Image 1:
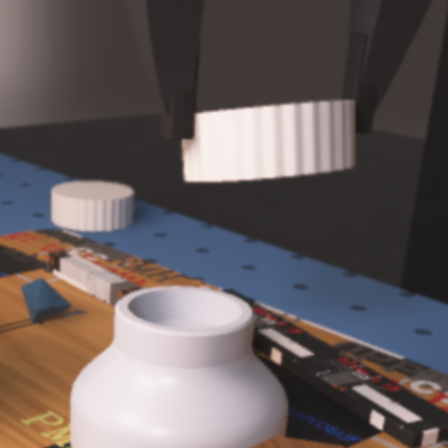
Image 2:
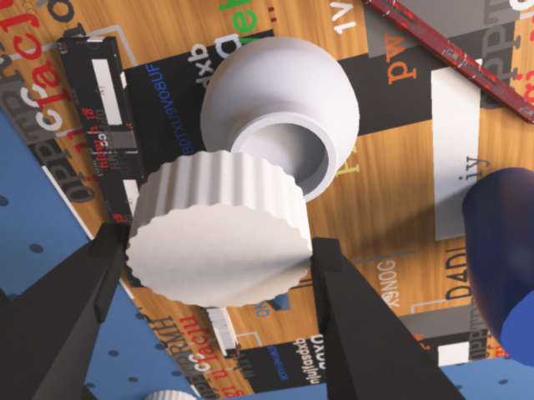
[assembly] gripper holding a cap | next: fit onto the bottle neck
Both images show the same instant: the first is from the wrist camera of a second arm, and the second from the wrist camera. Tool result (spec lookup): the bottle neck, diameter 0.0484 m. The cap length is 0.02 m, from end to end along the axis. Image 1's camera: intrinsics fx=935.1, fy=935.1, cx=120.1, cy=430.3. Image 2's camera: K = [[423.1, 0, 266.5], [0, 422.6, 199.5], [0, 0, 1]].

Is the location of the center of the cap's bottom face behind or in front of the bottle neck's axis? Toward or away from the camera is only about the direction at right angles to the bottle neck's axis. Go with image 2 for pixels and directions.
in front
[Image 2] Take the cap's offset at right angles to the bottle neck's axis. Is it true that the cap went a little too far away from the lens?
No
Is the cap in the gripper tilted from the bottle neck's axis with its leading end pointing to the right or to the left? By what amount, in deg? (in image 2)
left, 2°
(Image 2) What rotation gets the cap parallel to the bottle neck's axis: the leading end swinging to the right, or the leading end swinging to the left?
right
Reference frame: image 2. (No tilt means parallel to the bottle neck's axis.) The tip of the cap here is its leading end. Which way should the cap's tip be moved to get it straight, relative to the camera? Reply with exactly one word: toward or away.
away
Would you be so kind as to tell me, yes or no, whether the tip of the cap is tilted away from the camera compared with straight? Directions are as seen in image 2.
No
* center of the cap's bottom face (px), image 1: (269, 172)
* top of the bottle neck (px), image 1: (184, 307)
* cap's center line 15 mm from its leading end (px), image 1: (267, 124)
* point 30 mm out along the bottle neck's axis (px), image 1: (190, 222)
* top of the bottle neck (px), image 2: (282, 164)
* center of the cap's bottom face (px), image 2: (222, 212)
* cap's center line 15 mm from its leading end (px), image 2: (221, 250)
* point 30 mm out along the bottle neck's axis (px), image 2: (286, 206)
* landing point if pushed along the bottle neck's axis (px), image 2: (230, 142)
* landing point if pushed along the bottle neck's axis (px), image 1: (255, 310)
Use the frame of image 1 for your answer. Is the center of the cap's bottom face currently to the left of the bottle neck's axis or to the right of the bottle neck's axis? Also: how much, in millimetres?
right, 24 mm
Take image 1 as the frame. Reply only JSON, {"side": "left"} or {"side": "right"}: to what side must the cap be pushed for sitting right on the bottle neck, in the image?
{"side": "left"}
